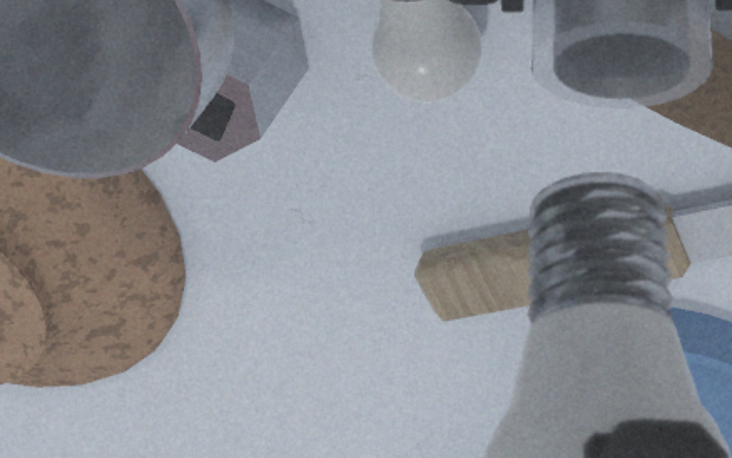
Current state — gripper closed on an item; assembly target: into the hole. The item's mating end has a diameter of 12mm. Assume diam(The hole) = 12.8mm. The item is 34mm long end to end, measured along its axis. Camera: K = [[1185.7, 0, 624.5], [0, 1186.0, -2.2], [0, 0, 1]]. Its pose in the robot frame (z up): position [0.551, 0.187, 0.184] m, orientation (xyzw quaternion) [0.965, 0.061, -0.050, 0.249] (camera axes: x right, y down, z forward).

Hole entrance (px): [621, 67]
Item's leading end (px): [596, 205]
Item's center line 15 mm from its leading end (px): [602, 372]
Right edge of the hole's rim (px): [690, 67]
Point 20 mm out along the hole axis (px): [625, 277]
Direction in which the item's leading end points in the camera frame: [-0.04, -0.77, 0.64]
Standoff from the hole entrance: 13.6 mm
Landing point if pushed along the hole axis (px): [596, 67]
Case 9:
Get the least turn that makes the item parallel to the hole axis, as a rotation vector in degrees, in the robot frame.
[8, -1, -2]
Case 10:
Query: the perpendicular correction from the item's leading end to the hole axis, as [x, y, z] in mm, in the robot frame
[2.3, 0.1, -0.4]
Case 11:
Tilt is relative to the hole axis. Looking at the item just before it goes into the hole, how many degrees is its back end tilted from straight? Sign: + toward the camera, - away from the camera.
+8.1°
